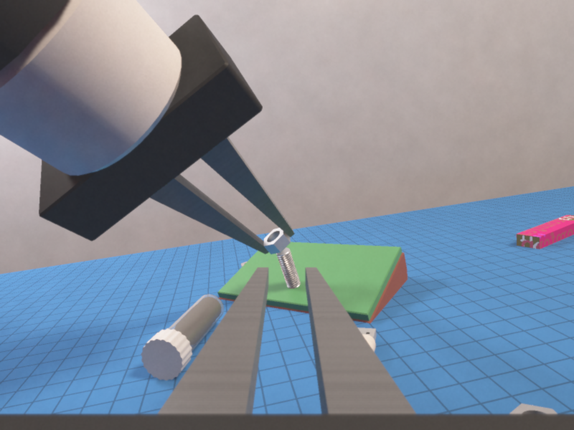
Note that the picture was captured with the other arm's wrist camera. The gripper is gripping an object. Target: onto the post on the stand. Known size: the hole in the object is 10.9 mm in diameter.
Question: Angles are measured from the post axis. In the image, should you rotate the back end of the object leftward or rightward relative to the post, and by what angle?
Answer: Rightward, 20°
